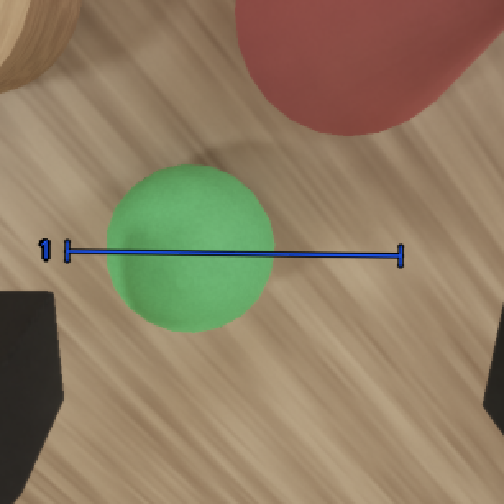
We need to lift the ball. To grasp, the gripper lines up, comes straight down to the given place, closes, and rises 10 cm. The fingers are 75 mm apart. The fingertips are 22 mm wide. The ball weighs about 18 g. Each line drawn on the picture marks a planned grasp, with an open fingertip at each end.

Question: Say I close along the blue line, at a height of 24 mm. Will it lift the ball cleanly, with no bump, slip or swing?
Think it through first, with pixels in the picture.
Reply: Open fingertips: (67, 251) and (400, 255)
Way in: clear.
The fingers overlap it by 15 mm from their tips.
Width at the pads: 37 mm
Once gripped, the pads press on it about 10° from head-on.
Weight: about 18 g
Center of mass: (190, 248), 1 mm horizontally from the middle of where it's gripped
The pads can hold that.
Answer: Yes
